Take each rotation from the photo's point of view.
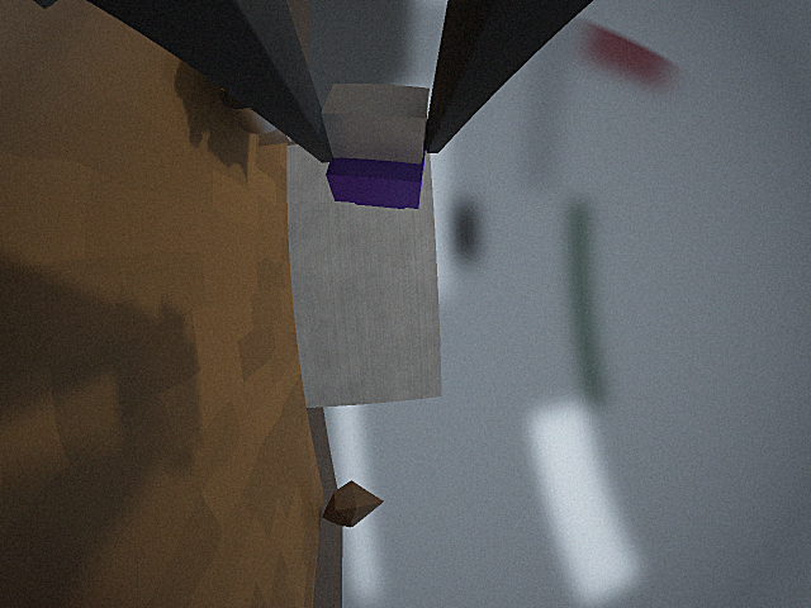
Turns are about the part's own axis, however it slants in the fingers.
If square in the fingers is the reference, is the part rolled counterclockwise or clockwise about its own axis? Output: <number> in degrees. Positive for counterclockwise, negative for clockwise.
-13

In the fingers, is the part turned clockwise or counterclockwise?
clockwise

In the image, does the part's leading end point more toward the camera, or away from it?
away
